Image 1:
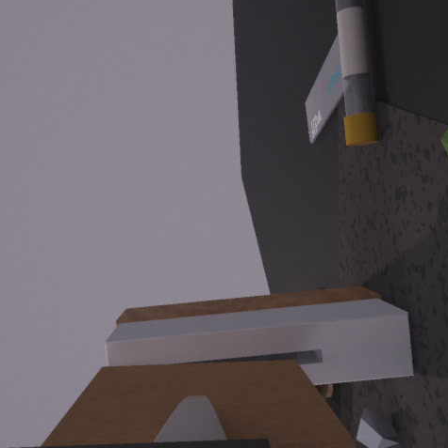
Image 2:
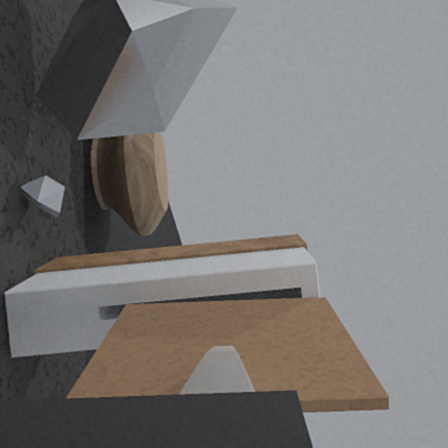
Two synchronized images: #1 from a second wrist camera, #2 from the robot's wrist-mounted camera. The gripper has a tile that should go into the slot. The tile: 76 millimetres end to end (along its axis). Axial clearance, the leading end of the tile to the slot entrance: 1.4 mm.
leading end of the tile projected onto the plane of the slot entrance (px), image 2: (226, 303)
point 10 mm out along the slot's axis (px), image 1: (224, 373)
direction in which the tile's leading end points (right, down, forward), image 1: [0.00, 0.02, 1.00]
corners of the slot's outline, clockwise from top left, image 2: (98, 306), (301, 287), (302, 300), (99, 320)

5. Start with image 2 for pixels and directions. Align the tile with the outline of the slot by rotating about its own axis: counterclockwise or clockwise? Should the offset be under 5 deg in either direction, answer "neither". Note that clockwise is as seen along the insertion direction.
neither

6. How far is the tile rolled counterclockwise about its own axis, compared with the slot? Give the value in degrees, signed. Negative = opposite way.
-3.5
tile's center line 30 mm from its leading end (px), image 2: (225, 334)
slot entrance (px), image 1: (223, 365)
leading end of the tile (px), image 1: (199, 366)
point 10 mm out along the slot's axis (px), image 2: (198, 311)
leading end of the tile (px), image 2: (225, 304)
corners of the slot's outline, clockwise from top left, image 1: (124, 368), (321, 349), (322, 362), (126, 381)

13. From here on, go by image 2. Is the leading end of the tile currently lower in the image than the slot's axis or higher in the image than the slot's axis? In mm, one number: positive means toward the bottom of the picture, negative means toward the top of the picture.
-0.1
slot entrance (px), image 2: (200, 303)
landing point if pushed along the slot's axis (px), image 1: (199, 365)
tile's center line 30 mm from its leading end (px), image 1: (197, 391)
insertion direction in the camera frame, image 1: [0.00, -0.01, 1.00]
